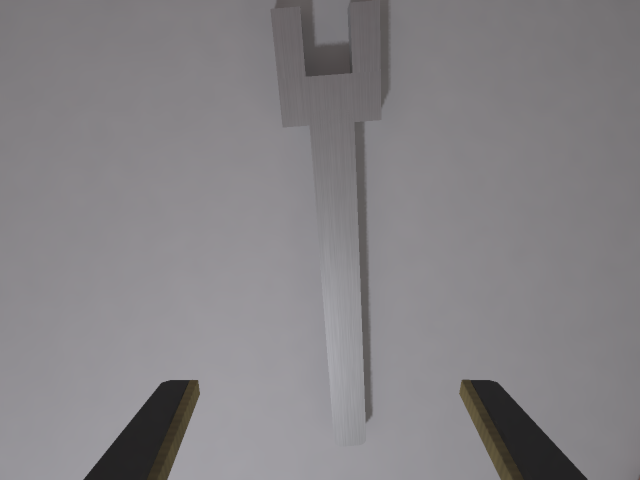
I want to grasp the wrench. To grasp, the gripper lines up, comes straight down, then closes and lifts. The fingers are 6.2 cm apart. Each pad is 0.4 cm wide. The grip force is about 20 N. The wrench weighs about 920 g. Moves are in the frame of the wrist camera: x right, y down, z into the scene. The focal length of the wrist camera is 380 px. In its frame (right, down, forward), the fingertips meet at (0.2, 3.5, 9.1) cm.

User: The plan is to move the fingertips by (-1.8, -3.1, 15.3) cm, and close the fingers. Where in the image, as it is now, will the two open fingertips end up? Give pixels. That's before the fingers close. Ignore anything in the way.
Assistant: (246, 245) and (343, 245)

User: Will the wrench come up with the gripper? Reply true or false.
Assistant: false

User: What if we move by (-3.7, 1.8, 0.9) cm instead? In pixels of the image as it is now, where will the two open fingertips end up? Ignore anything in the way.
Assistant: (69, 441) and (307, 441)

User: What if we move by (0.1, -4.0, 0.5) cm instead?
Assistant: (208, 220) and (455, 221)
